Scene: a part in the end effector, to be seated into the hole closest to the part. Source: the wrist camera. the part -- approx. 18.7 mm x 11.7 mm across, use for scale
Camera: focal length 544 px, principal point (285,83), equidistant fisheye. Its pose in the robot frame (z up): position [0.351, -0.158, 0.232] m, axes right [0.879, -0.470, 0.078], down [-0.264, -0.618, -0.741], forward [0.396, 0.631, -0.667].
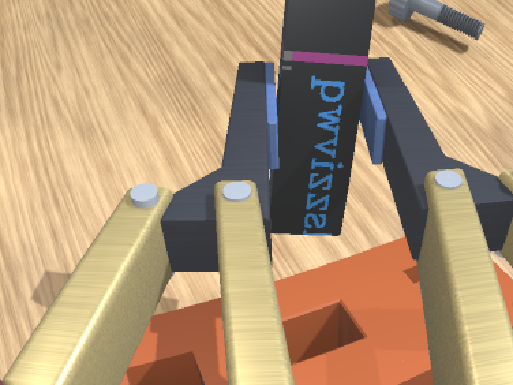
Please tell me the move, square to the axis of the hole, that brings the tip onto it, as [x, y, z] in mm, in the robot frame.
[-0.4, -7.0, 2.3]
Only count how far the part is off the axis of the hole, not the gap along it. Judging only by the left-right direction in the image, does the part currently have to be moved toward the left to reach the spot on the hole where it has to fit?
No
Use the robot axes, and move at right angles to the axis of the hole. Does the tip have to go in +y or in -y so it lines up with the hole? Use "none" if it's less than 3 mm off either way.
-y
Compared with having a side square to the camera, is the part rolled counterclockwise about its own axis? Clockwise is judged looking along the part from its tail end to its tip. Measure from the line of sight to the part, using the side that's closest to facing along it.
yes
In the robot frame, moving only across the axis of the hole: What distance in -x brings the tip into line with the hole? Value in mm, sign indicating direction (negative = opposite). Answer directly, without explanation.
0.4
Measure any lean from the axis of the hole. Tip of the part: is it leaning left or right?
Left.
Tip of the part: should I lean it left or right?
Right.
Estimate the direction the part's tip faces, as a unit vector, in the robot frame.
[-0.18, -0.32, -0.93]
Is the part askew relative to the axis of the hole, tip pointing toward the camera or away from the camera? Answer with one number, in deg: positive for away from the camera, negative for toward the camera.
-4.6
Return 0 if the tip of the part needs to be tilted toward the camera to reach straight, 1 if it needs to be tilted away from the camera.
1
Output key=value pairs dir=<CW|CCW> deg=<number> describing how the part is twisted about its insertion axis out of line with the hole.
dir=CW deg=19.9
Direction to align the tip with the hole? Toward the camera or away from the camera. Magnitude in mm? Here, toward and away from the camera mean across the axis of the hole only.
toward, 6.6 mm
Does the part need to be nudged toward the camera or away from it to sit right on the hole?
Toward it
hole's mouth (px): (316,330)
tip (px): (302,223)
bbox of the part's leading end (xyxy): [269, 211, 337, 235]
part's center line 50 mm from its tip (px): (324,41)
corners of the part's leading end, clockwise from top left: (269,211), (332,213), (337,235), (270,233)
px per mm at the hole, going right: 3.4
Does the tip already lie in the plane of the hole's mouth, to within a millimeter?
no
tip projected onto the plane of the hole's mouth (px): (305,314)
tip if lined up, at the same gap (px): (315,239)
